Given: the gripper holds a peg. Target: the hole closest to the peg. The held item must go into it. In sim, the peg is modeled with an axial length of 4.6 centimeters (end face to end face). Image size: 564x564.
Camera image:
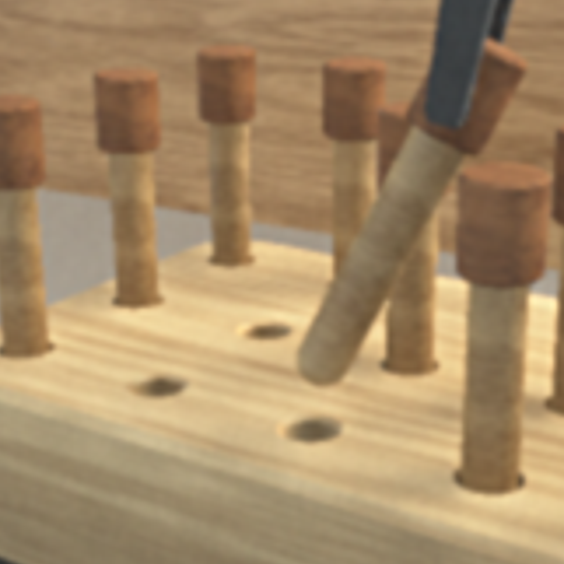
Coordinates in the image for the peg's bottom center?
[311, 381]
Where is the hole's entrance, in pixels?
[310, 428]
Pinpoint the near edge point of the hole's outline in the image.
[310, 440]
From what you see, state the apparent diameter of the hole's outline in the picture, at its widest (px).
57
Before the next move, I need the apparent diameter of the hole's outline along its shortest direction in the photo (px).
24
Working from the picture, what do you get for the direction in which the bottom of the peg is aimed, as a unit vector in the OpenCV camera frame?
[-0.43, 0.83, 0.35]
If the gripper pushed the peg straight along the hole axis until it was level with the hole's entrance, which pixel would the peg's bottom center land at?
[311, 437]
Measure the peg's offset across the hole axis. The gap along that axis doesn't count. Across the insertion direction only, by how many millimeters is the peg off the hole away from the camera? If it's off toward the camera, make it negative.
-2.8 mm
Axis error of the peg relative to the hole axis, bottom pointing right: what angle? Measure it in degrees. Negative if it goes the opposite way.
-26.3
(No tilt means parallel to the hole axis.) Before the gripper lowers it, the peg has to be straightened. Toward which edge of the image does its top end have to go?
Left
